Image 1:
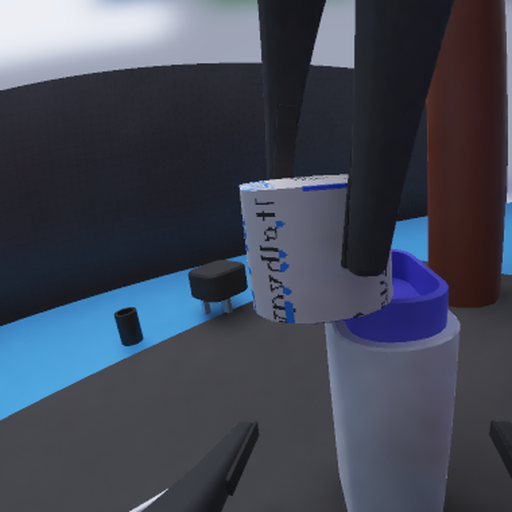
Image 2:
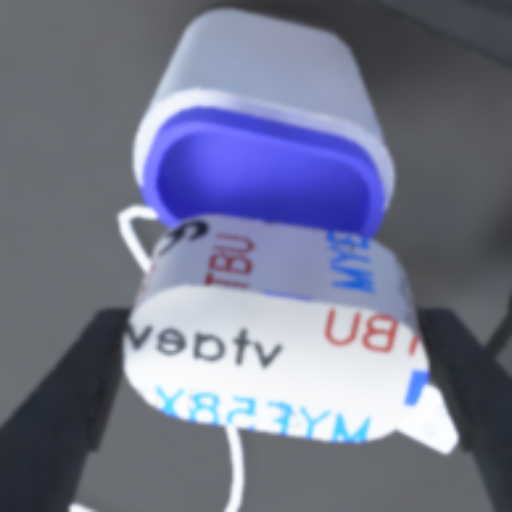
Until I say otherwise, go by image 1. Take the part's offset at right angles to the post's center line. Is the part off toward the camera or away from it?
toward

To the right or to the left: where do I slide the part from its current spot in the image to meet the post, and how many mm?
To the right, 19.1 mm

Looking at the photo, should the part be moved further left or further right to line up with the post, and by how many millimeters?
Further right, 19.1 mm

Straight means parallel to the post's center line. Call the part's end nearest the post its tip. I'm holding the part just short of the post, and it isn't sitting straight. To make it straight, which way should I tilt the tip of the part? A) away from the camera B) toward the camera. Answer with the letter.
A

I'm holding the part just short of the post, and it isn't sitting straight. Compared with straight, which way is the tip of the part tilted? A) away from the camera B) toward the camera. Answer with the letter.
B
